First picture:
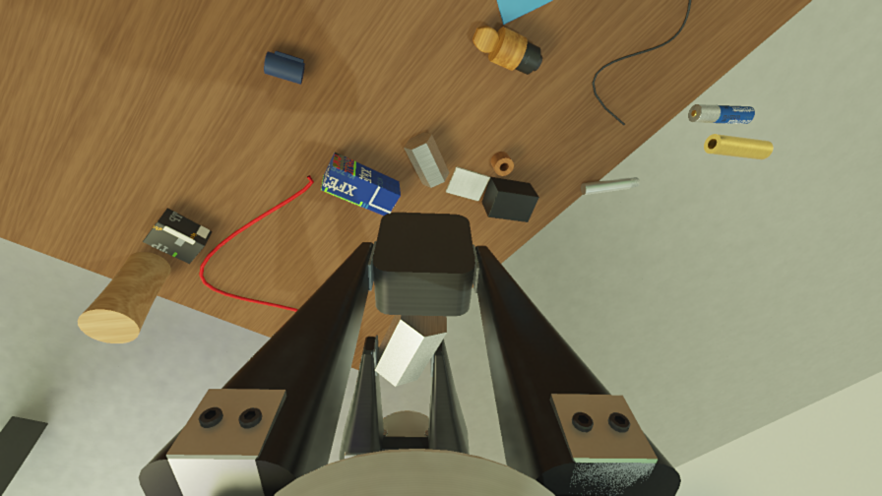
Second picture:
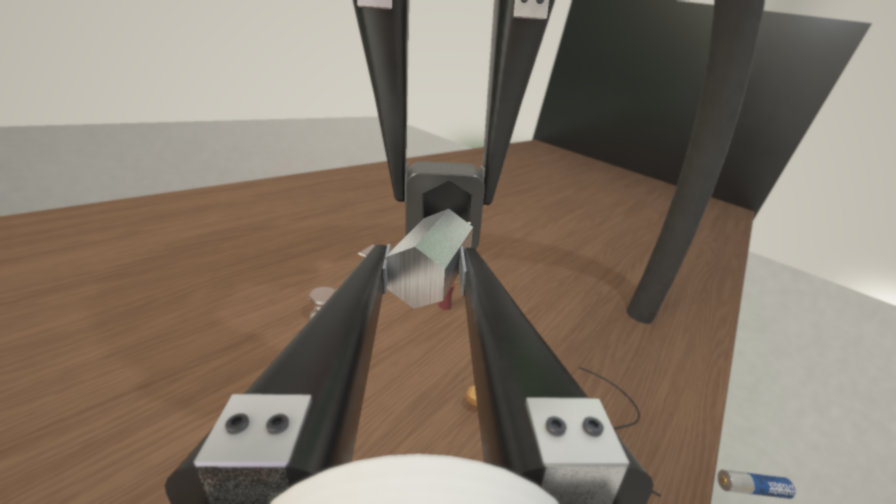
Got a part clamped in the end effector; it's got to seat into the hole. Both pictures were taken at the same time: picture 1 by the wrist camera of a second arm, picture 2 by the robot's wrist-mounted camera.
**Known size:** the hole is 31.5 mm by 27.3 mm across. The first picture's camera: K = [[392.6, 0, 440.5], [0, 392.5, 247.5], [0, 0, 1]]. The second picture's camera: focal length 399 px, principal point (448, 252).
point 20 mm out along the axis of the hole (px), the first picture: (425, 315)
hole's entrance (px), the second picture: (447, 208)

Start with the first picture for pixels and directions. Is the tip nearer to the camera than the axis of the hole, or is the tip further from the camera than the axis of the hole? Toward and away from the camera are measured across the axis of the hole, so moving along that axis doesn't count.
further

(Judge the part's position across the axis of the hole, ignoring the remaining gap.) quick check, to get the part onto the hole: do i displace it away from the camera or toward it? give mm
toward the camera, 6 mm
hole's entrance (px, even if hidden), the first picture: (426, 287)
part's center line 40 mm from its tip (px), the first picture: (400, 358)
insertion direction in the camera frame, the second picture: [-0.04, -0.44, 0.89]
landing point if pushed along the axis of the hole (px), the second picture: (445, 218)
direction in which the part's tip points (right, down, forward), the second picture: [0.30, -0.42, 0.85]
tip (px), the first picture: (424, 315)
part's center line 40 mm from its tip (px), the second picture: (419, 271)
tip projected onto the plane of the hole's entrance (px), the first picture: (425, 279)

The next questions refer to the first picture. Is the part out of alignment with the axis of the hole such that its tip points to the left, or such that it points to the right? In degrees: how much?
right, 20°

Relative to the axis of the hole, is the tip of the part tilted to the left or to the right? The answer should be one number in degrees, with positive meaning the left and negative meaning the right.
-20
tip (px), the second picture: (447, 236)
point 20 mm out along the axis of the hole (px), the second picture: (448, 221)

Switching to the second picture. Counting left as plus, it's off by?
1 mm
